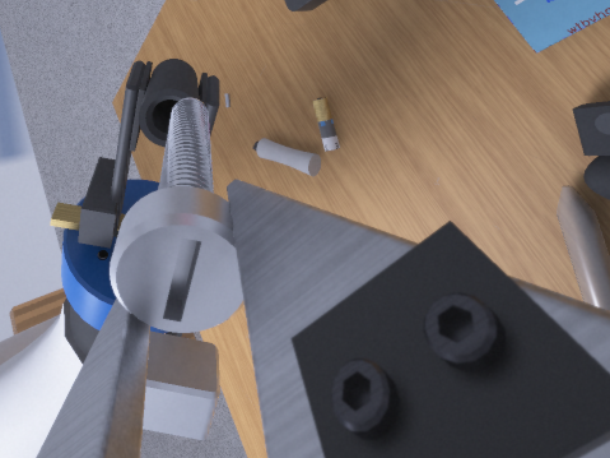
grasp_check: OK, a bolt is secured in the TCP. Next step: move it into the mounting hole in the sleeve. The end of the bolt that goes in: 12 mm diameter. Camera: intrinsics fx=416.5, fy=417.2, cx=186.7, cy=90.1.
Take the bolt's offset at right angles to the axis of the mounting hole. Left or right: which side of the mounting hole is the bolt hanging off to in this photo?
right
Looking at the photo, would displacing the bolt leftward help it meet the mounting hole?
Yes
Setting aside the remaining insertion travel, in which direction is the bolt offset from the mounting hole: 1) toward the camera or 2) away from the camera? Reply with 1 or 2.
1
